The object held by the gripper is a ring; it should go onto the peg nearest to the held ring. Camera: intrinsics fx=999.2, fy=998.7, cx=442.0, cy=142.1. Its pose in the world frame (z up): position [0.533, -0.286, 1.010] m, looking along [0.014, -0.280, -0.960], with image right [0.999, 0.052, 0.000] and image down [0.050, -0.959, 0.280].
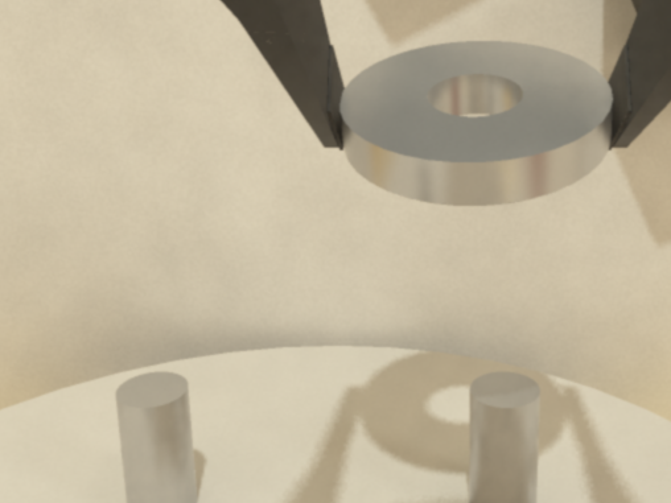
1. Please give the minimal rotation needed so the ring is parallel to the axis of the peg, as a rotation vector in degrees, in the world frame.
[-13, -1, -3]
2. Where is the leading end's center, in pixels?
[476, 135]
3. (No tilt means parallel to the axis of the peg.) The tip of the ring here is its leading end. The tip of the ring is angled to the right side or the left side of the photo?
It is angled to the right side.
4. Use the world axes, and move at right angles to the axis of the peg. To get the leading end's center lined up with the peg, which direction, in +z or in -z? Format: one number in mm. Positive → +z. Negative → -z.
-4.8
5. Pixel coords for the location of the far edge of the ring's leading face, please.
[478, 78]
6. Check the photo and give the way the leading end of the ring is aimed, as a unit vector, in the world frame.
[0.09, -0.97, -0.22]
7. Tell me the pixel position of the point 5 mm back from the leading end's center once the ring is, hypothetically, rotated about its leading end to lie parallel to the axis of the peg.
[476, 105]
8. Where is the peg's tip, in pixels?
[504, 389]
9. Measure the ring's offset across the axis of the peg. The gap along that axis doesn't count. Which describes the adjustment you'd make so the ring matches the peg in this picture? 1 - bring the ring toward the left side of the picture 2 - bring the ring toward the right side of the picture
2
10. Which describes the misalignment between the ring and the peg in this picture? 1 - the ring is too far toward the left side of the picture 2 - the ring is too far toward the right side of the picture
1
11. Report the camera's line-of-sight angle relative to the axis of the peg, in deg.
60°
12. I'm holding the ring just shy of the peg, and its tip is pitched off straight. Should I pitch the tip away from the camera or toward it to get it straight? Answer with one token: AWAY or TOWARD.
TOWARD
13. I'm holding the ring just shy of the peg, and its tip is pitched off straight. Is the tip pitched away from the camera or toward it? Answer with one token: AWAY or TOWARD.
AWAY
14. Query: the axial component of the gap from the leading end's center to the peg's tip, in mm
48.1 mm
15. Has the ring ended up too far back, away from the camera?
No
